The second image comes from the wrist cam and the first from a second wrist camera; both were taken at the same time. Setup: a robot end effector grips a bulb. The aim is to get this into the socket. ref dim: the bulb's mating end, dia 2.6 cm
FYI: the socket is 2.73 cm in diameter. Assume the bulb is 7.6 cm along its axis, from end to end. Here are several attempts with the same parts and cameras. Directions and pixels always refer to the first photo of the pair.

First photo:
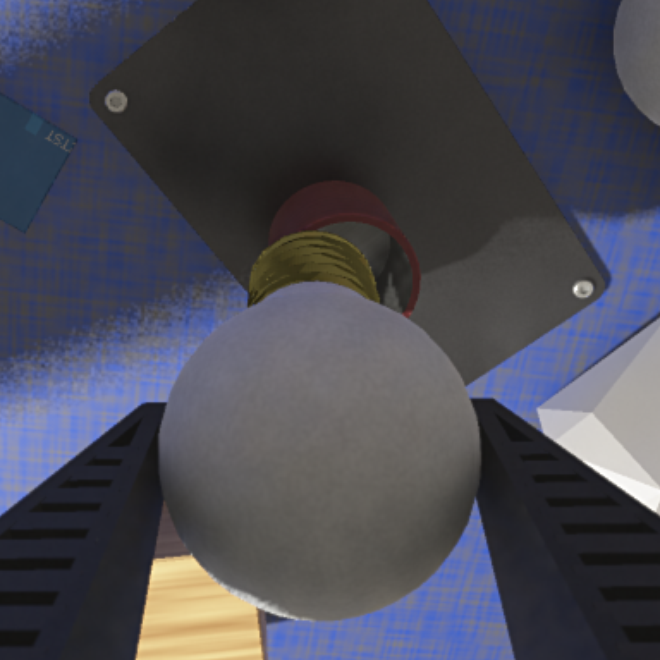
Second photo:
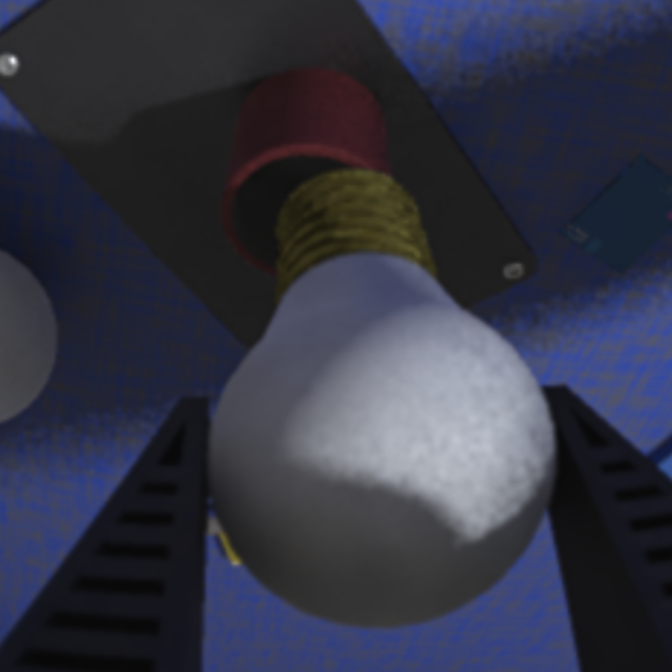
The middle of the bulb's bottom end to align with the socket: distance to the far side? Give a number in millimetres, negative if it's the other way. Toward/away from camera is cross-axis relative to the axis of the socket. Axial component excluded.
2.5

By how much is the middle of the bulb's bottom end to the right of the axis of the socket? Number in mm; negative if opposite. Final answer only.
-6.9

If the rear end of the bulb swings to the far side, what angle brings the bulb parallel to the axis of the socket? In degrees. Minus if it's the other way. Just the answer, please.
-3
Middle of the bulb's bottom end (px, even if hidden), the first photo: (312, 286)
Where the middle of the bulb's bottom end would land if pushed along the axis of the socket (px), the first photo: (311, 284)
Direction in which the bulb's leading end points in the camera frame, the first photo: [0.01, -0.43, 0.90]

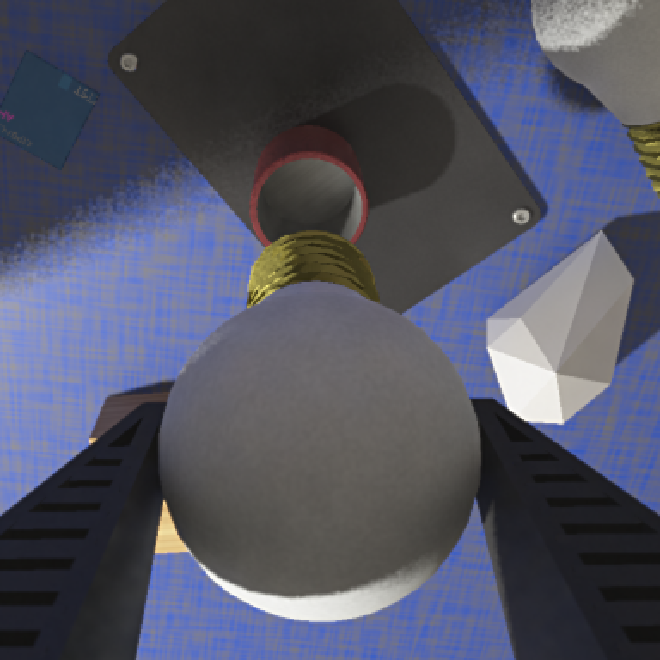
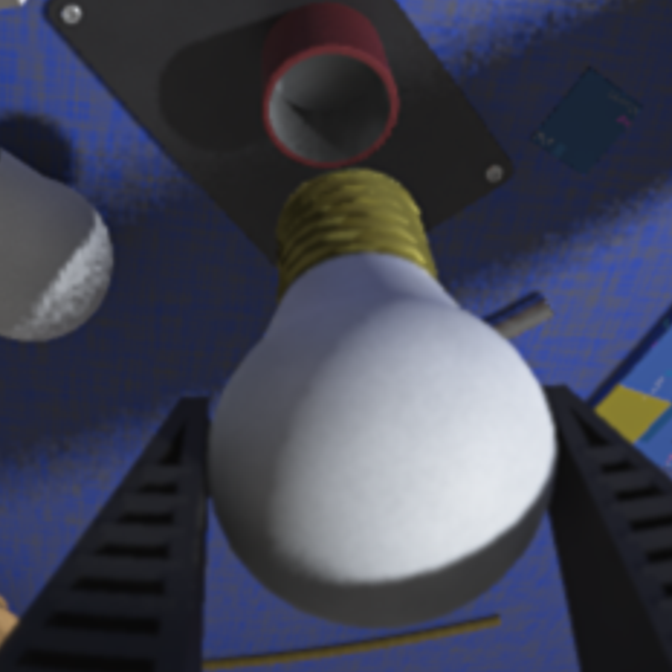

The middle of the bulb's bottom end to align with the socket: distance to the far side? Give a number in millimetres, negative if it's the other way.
-0.1

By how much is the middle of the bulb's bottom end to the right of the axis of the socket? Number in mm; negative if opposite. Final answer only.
0.0

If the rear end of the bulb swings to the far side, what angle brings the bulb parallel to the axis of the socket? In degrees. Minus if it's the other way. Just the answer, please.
0
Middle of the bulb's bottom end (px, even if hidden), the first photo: (312, 286)
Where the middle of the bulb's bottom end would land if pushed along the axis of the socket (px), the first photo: (309, 210)
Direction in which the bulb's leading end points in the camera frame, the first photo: [0.01, -0.43, 0.90]

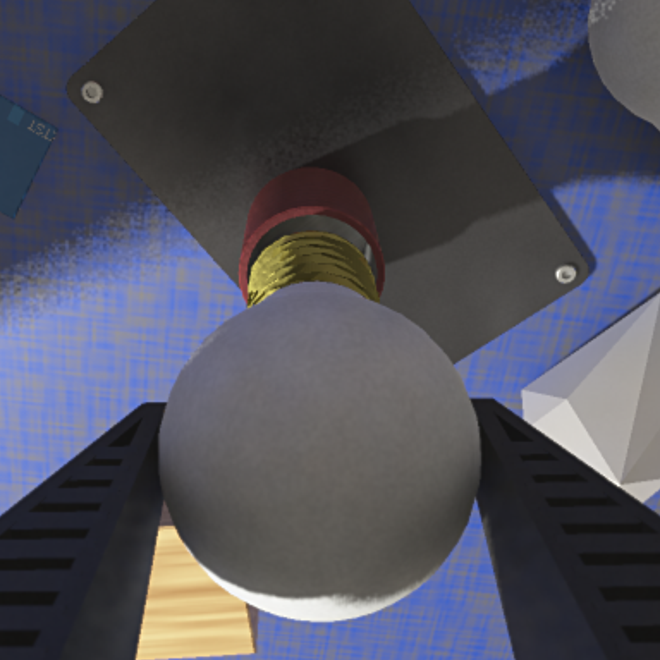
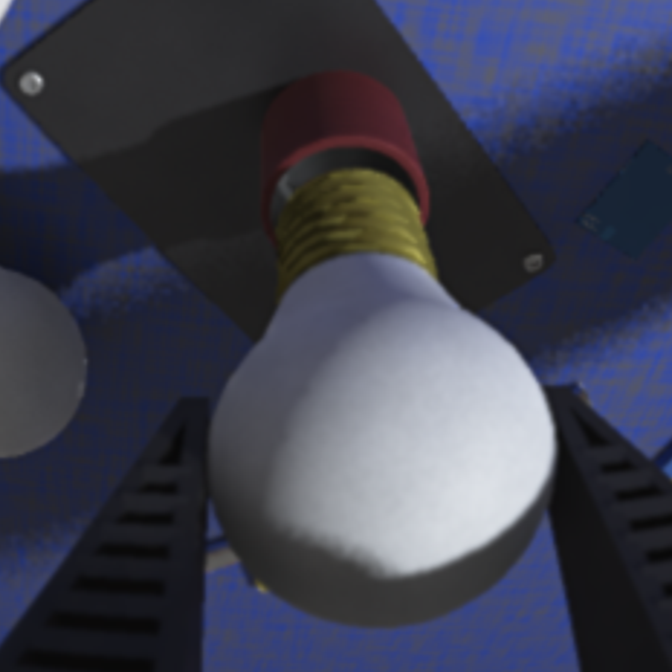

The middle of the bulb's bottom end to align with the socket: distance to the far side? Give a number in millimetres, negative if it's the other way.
0.0

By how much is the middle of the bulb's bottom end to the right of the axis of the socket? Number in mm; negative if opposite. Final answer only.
0.0

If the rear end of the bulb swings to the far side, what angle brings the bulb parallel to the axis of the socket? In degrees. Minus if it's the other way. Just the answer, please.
0
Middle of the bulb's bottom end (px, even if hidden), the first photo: (312, 286)
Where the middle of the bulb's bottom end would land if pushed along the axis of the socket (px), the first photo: (311, 276)
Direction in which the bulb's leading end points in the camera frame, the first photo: [0.01, -0.43, 0.90]

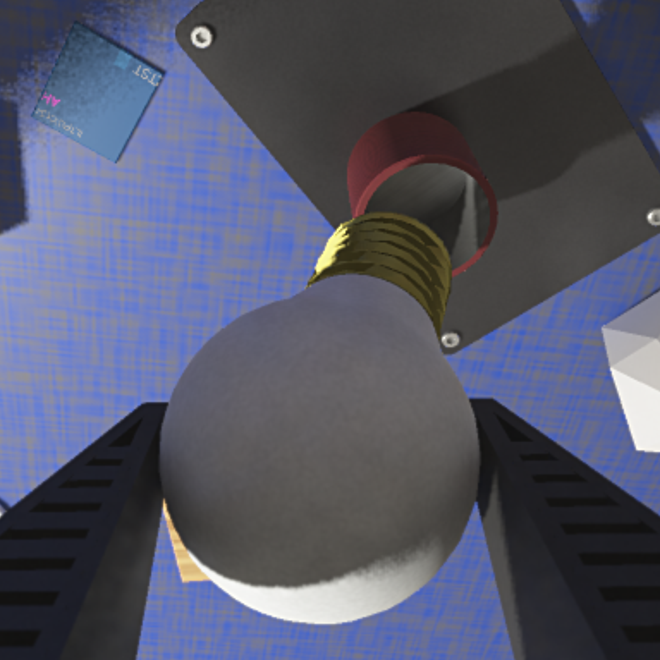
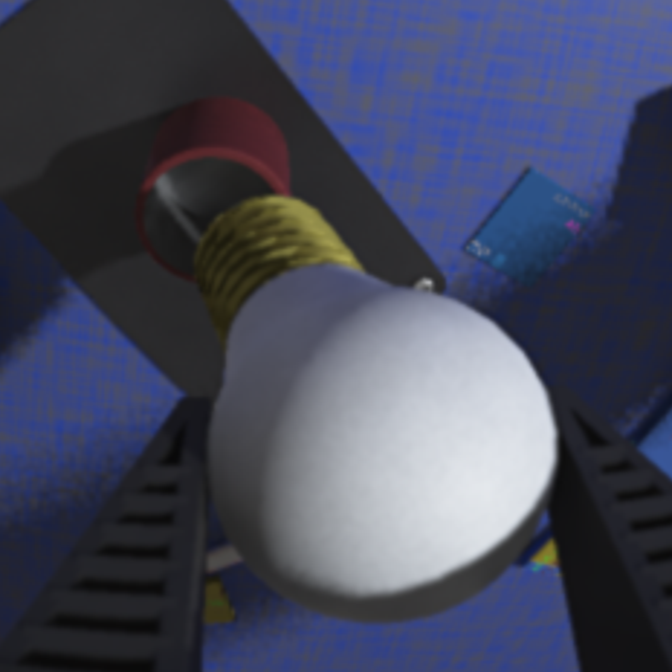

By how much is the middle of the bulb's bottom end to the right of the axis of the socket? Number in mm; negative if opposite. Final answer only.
-9.7
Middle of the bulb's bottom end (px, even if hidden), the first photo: (388, 267)
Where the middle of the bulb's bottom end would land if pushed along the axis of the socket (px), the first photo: (380, 230)
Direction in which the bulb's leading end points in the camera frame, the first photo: [0.29, -0.51, 0.81]
